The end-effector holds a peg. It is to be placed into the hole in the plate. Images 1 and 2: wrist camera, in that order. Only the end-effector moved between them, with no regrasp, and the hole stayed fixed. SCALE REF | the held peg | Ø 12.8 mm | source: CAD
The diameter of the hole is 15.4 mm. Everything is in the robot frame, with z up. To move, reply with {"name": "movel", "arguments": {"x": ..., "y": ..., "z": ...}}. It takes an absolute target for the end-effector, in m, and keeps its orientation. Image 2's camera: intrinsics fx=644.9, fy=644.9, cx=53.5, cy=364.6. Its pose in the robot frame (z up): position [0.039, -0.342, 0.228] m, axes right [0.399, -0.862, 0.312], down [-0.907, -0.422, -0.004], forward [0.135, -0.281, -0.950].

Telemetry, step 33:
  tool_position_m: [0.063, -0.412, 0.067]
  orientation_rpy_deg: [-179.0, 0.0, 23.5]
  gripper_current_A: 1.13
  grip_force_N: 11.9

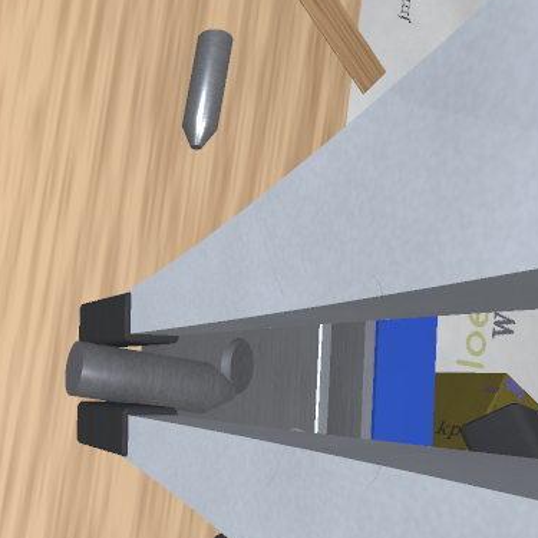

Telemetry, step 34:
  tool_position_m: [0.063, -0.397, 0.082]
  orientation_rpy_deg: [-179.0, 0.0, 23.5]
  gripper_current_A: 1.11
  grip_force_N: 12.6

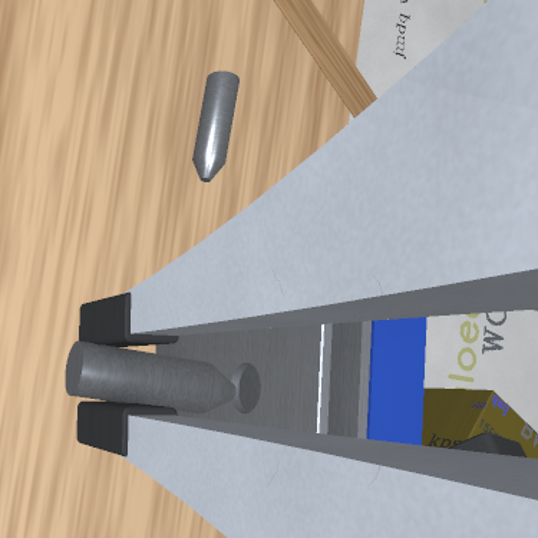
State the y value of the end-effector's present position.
-0.397
